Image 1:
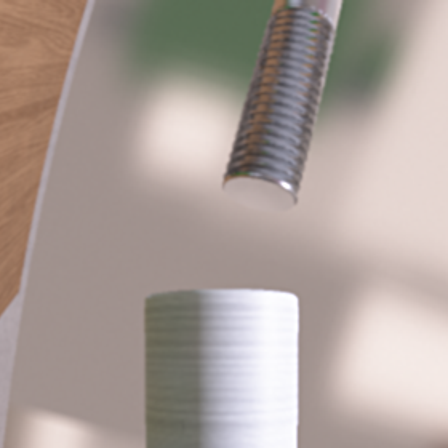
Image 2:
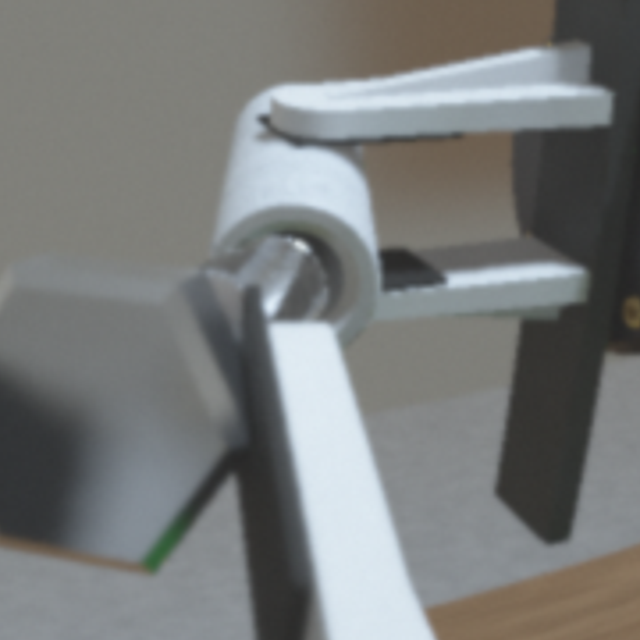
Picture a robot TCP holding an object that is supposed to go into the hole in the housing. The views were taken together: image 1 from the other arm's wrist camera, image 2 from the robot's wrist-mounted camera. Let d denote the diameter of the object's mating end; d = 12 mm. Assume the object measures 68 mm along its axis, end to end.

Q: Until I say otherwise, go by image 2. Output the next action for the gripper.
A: Tilt the object's back end 10° to the right and 14° further from the camera, pivoting on its tip. Move the object 1.8 mm to the right and 5.7 mm further from the camera. Then push it straight in.
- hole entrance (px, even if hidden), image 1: (220, 296)
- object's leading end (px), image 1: (258, 195)
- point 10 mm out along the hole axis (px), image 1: (220, 228)
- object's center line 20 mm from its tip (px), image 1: (285, 92)
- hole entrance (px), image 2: (291, 285)
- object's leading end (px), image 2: (275, 288)
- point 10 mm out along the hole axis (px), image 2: (290, 316)
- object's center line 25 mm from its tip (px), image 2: (227, 322)
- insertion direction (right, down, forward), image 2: [0.15, -0.27, 0.95]
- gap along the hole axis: 15.6 mm
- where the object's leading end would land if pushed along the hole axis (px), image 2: (278, 240)
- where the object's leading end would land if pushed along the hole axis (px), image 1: (259, 297)
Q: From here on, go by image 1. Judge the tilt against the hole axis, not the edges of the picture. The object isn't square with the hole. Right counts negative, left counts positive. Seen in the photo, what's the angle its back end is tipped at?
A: -13°
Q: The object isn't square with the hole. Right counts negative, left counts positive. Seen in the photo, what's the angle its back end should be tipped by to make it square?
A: 13°
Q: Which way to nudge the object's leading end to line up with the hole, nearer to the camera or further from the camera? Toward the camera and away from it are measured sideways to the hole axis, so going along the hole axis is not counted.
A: nearer
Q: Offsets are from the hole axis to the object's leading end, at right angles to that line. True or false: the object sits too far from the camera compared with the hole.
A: True
